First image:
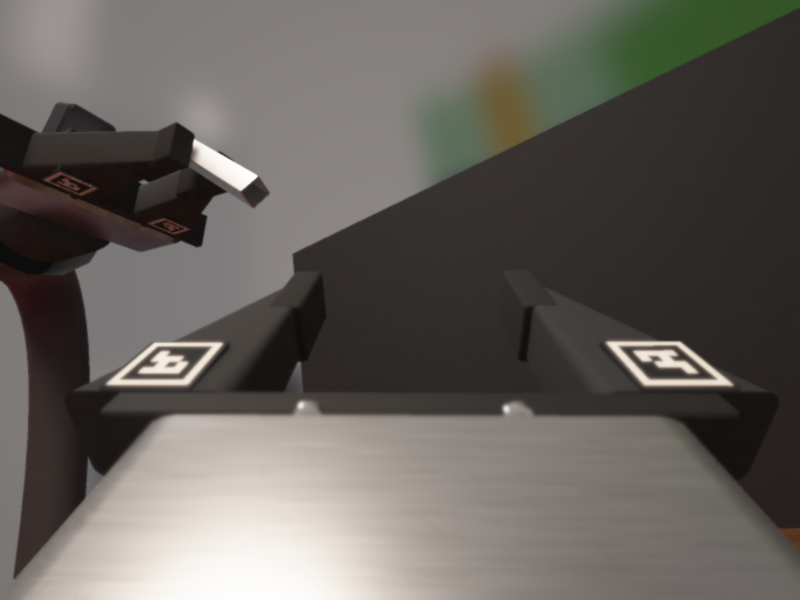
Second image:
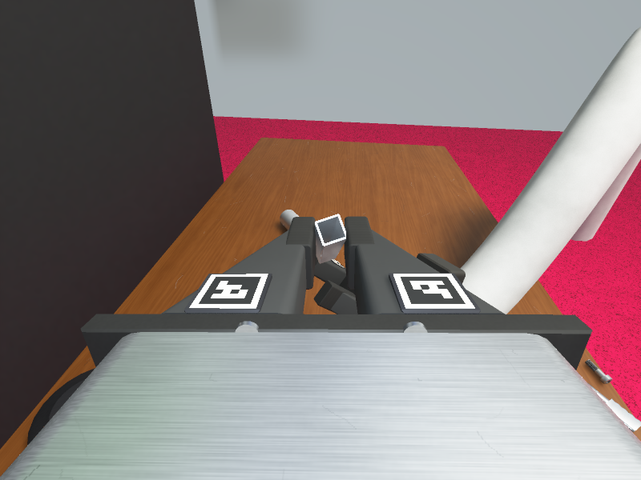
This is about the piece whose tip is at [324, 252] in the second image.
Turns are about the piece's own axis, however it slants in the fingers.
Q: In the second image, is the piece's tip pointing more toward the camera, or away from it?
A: away
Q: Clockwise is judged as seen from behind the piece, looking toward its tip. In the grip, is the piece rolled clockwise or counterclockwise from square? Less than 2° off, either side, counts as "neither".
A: counterclockwise
